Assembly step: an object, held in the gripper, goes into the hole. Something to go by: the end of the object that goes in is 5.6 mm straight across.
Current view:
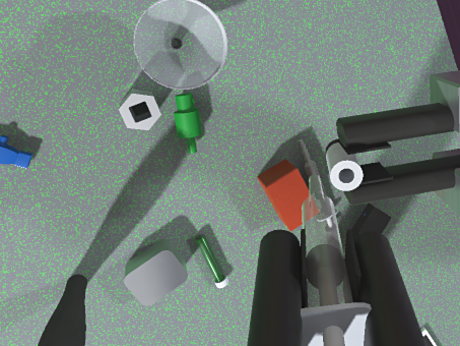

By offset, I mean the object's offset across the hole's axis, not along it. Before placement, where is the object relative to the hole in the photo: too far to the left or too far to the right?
It's too far to the left.
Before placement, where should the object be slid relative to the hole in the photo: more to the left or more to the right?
It should be slid more to the right.
